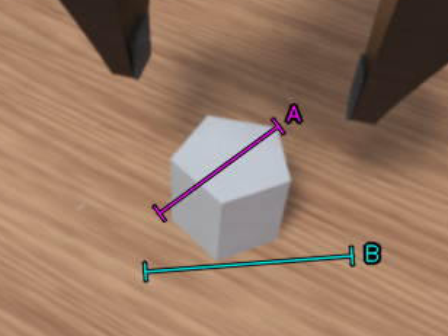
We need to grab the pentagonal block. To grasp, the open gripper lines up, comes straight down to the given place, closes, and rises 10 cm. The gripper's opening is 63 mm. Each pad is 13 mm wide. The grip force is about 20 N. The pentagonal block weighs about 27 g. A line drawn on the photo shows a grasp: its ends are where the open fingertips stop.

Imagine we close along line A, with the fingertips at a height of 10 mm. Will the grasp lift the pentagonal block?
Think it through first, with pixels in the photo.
Open fingertips: (159, 213) and (278, 126)
Way in: clear.
The fingers overlap it by 22 mm from their tips.
Width at the pads: 31 mm
Once gripped, the pads press on it about 20° from head-on.
Weight: about 27 g
Center of mass: (230, 188), 13 mm horizontally from the middle of where it's gripped
The pads can hold that.
Answer: Yes
